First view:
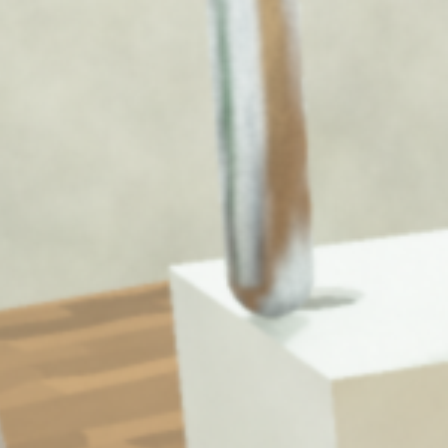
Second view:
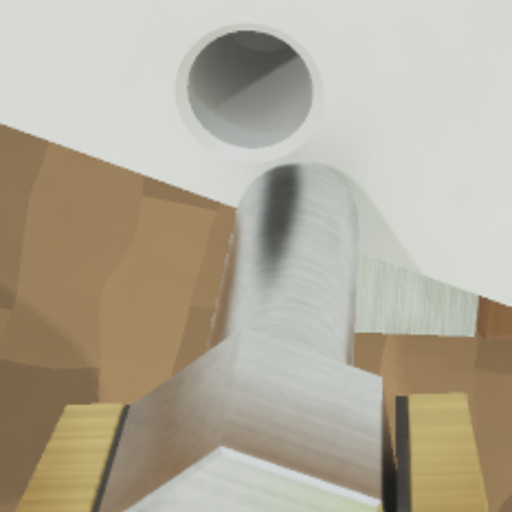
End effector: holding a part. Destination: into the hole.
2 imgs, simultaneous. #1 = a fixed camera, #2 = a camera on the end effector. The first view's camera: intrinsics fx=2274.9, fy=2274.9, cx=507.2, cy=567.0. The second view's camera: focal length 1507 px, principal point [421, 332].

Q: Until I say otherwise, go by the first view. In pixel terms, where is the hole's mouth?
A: [314, 298]

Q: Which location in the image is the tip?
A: [273, 316]

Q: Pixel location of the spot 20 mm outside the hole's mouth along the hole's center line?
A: [306, 202]

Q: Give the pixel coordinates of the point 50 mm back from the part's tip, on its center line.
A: [256, 60]

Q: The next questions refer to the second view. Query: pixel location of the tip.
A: [300, 200]

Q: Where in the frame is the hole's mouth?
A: [249, 94]

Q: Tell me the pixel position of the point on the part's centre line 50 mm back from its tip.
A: [279, 361]

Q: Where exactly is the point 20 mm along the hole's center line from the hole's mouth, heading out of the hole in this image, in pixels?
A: [240, 149]

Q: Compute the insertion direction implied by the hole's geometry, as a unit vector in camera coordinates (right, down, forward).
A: [-0.04, -0.50, 0.86]

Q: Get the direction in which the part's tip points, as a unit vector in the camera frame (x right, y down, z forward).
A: [-0.02, -0.47, 0.88]

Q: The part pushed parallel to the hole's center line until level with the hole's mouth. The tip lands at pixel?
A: [300, 198]

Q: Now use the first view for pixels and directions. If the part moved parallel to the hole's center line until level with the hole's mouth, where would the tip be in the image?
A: [273, 319]

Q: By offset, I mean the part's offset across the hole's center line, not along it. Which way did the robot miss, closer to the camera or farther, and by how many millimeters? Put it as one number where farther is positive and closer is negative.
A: -15.8 mm

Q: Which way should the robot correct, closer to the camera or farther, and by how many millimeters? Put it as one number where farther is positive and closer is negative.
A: +15.8 mm

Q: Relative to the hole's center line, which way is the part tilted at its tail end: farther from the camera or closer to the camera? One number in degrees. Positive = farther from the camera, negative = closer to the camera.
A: 2

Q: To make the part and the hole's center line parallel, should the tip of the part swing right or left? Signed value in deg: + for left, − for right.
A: -1
